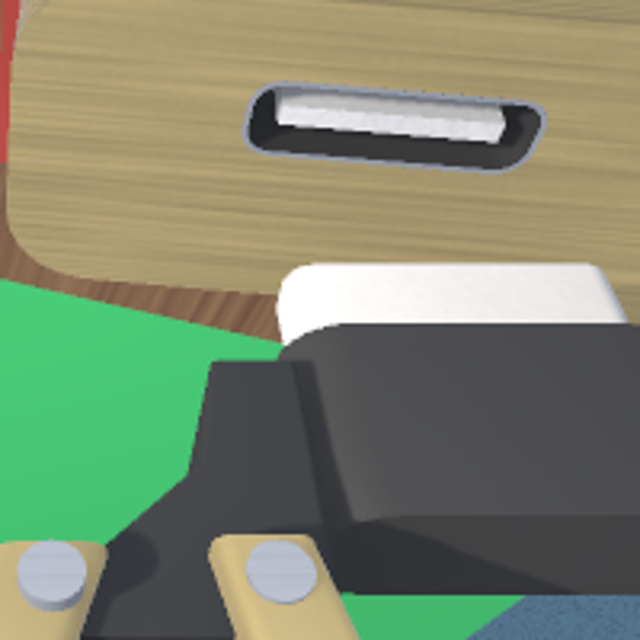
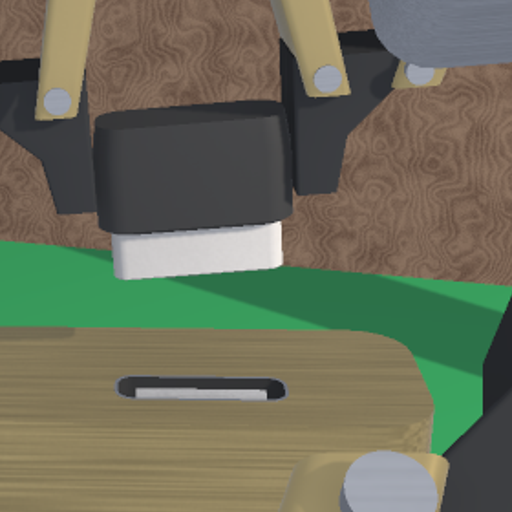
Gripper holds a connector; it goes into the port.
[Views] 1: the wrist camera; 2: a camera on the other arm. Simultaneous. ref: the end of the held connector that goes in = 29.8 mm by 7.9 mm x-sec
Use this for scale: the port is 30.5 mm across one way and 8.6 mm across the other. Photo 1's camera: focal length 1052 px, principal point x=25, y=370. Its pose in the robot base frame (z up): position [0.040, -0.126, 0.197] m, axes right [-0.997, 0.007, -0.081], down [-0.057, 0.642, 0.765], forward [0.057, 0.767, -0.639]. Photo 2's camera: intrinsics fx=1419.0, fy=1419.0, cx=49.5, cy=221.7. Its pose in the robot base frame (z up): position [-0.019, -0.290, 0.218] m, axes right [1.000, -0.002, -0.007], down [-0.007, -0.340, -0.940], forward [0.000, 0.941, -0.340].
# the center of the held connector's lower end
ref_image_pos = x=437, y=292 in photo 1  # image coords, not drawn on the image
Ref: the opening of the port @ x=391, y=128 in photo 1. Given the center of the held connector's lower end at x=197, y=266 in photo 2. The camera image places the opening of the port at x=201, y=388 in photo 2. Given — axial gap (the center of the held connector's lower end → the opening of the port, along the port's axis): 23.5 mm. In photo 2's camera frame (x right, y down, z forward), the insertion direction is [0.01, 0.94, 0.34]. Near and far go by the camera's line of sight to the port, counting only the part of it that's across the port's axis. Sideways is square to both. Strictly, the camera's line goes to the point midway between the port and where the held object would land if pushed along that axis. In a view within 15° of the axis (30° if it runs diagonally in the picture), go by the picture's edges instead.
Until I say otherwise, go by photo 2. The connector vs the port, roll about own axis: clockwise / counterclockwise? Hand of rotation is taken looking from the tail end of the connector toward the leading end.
counterclockwise
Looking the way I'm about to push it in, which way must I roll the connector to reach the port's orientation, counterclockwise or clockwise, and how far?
Clockwise, 2°.
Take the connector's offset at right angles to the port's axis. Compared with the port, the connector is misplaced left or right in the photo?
Left
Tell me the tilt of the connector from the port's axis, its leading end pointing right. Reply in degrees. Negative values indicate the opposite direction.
5
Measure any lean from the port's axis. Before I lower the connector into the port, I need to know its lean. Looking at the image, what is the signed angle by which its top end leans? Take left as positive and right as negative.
5°
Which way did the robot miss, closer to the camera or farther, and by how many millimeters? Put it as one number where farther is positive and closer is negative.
+1 mm
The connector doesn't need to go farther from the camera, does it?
No, it doesn't.
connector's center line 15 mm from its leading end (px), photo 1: x=481, y=419
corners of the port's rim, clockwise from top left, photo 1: x=258, y=83, x=550, y=107, x=517, y=171, x=242, y=148
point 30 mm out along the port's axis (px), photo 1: x=439, y=335
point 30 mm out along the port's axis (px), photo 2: x=206, y=234
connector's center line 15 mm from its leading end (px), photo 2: x=193, y=187
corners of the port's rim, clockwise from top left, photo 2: x=118, y=376, x=282, y=378, x=287, y=400, x=117, y=397
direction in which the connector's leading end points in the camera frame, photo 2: [0.09, 0.94, 0.33]
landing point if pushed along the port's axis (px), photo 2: x=193, y=385
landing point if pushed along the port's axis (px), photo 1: x=400, y=137
